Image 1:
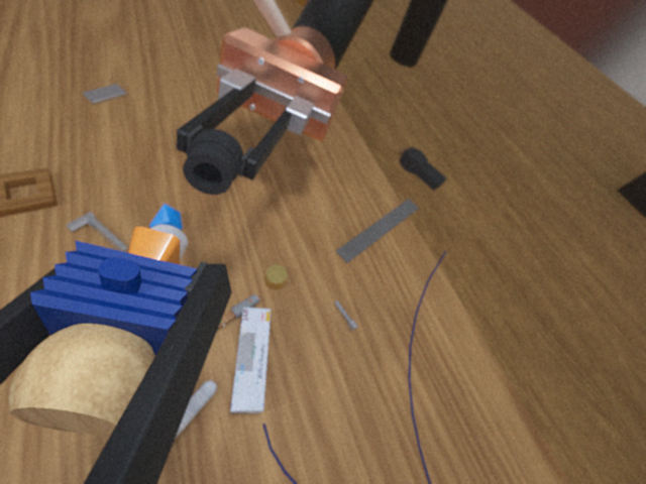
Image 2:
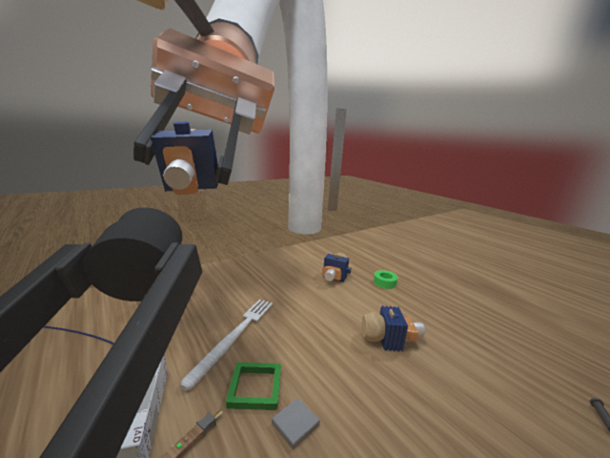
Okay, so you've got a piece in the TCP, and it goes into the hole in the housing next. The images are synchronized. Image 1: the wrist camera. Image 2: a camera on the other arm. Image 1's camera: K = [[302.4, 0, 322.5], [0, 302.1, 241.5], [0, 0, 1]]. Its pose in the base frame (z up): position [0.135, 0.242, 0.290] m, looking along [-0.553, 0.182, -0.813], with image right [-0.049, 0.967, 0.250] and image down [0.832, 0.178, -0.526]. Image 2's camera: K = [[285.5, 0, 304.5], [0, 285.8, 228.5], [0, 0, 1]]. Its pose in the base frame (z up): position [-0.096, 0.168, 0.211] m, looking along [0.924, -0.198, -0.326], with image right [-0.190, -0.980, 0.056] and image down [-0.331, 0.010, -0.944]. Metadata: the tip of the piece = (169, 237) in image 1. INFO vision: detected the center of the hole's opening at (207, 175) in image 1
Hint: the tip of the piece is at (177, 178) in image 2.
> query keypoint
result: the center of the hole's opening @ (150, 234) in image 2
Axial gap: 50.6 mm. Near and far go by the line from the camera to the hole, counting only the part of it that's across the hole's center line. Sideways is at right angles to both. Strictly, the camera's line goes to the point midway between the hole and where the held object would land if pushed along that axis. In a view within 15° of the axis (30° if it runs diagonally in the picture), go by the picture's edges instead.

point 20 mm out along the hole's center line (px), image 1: (196, 199)
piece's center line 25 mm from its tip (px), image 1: (139, 291)
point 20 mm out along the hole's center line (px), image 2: (162, 211)
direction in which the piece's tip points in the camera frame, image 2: [0.15, 0.50, -0.85]
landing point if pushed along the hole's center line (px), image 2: (151, 224)
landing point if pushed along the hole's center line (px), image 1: (205, 167)
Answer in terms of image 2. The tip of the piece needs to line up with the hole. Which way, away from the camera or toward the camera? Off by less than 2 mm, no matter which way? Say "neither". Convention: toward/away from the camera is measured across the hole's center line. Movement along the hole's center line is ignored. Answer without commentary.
away
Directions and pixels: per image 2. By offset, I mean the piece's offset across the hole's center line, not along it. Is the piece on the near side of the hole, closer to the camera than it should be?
Yes
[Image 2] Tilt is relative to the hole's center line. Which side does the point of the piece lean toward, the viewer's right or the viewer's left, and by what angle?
The viewer's left, 2°
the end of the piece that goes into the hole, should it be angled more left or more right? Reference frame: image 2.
right
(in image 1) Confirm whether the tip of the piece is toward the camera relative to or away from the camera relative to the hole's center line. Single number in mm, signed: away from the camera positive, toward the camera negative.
-3.8
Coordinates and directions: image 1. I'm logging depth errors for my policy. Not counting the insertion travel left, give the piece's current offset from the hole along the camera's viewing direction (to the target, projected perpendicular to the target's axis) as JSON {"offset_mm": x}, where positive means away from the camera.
{"offset_mm": -3.8}
